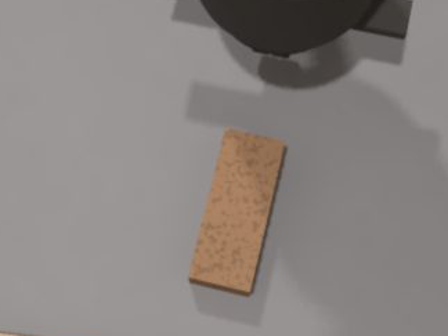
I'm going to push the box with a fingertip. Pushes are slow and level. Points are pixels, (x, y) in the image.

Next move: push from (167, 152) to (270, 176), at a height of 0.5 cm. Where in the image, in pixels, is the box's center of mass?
(237, 213)

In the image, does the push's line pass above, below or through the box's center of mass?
Above it

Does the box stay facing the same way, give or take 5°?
No
